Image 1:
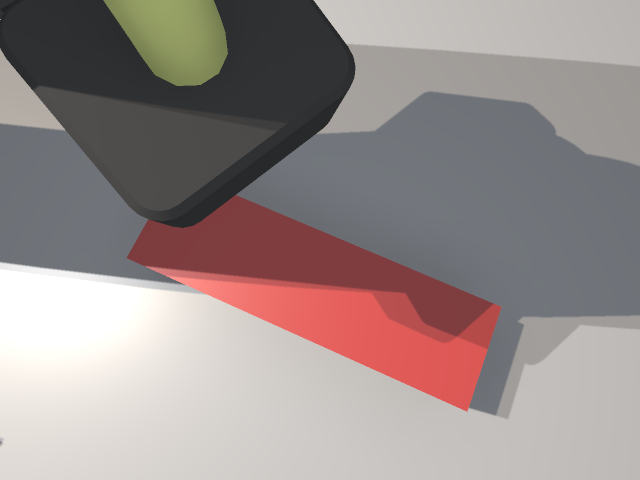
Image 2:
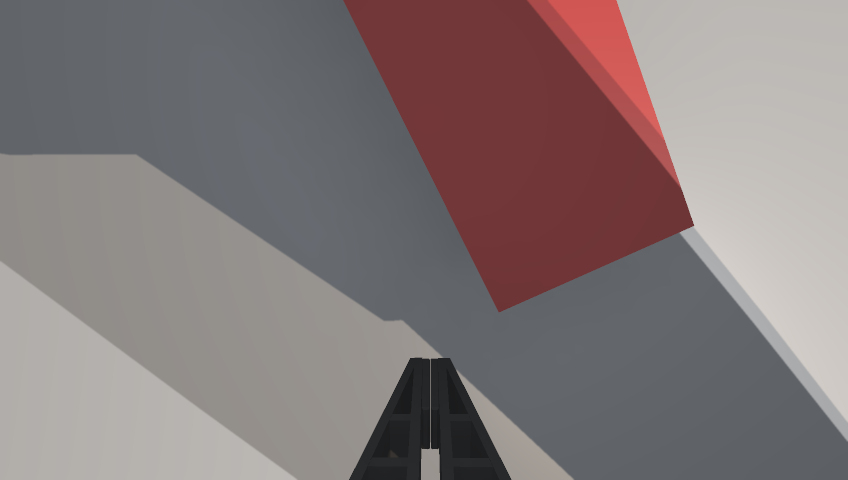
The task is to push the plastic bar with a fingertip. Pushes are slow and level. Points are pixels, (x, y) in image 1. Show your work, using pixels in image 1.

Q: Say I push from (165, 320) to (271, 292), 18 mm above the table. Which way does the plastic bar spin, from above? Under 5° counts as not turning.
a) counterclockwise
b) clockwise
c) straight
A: Center of mass: (311, 287)
Looking along the push, its line passes 2 mm left of the center of mass.
The fingertip meets that side 52° from head-on, so it slides along it, and the force ends up left of the center of mass.
That turns it clockwise.
Answer: b
